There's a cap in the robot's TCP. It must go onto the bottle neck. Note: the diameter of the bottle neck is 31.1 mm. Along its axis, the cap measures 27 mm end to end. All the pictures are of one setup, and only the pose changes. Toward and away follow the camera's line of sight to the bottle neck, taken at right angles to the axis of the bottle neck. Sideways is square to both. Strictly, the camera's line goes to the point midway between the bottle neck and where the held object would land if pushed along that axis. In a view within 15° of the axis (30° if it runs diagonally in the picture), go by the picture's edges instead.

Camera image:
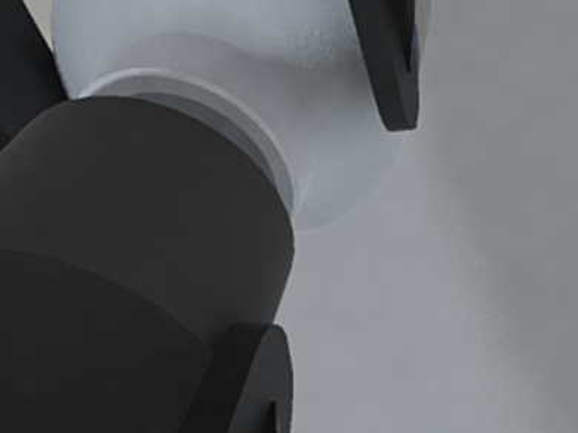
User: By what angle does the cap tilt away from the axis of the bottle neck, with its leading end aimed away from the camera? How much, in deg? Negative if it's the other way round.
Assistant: 0
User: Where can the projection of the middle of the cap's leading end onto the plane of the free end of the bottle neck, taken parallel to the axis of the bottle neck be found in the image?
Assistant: (184, 181)

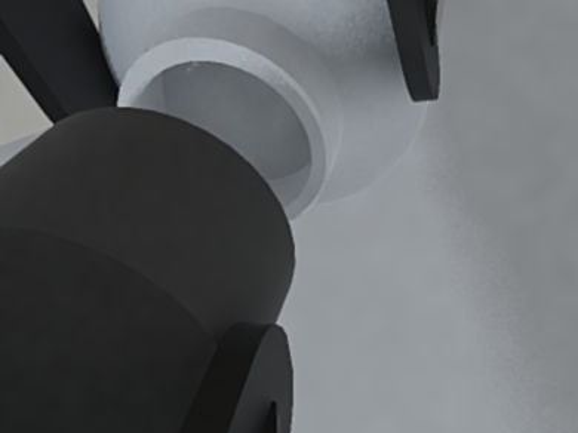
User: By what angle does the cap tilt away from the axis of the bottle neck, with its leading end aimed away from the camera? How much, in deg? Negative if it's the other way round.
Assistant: 5
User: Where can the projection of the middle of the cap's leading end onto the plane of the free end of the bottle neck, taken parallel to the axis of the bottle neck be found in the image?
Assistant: (209, 155)

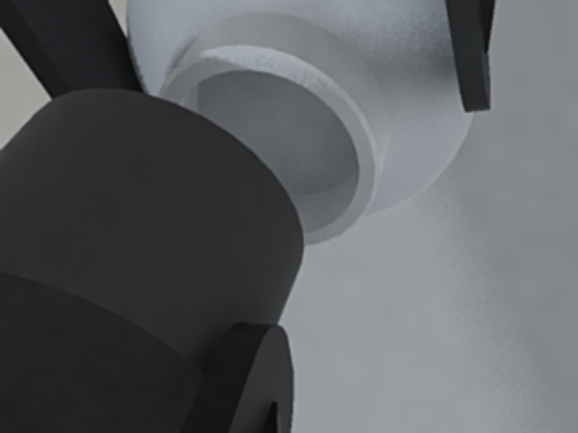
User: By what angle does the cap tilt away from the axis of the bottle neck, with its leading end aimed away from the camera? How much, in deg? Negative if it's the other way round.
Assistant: -7
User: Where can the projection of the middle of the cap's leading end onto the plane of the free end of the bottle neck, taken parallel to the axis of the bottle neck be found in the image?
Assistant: (201, 158)

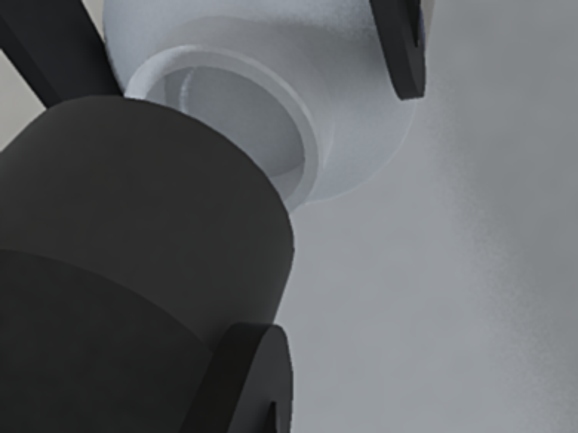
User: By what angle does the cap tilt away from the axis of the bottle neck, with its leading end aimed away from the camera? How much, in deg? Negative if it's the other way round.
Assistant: 0
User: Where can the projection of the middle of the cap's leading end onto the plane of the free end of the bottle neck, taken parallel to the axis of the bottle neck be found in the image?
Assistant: (218, 122)

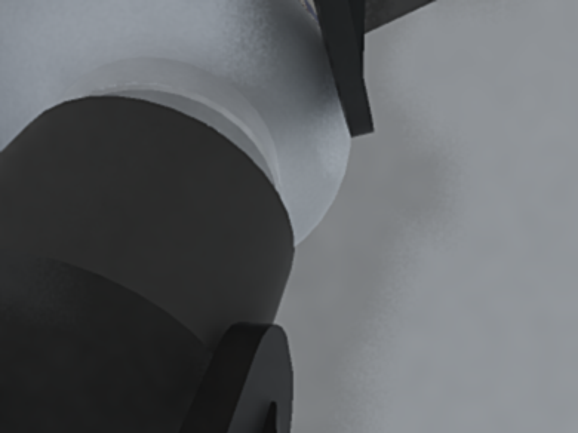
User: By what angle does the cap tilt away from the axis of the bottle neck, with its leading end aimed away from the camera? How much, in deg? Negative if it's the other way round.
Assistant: -14
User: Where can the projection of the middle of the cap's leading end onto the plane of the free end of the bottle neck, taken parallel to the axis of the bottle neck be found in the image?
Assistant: (163, 202)

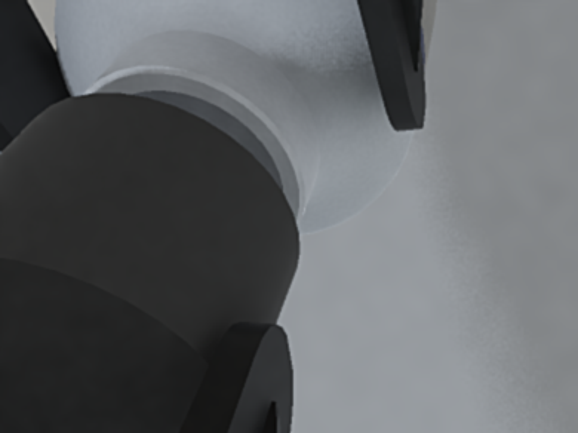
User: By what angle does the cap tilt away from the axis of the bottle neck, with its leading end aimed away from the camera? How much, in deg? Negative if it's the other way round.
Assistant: -3
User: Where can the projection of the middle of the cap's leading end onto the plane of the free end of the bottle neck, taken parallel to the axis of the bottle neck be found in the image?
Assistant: (188, 181)

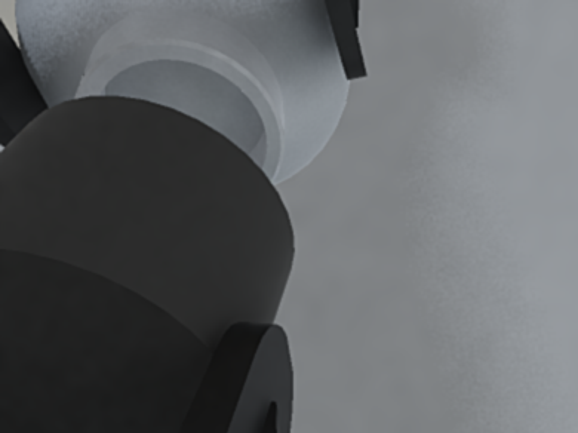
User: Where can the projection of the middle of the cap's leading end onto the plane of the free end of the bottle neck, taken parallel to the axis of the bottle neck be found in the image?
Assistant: (177, 115)

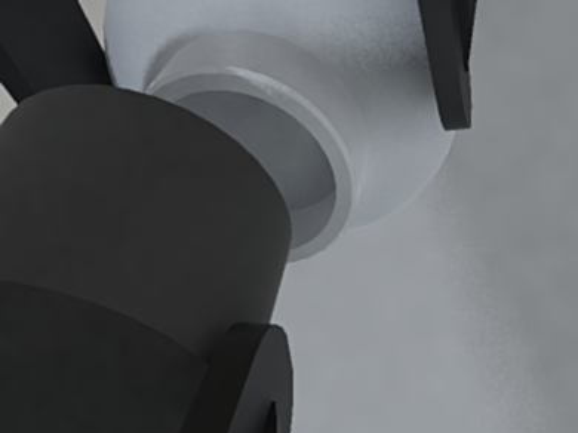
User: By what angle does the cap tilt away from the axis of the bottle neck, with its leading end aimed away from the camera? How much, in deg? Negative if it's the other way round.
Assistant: -7
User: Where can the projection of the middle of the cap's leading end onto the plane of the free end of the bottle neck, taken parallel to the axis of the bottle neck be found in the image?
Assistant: (180, 163)
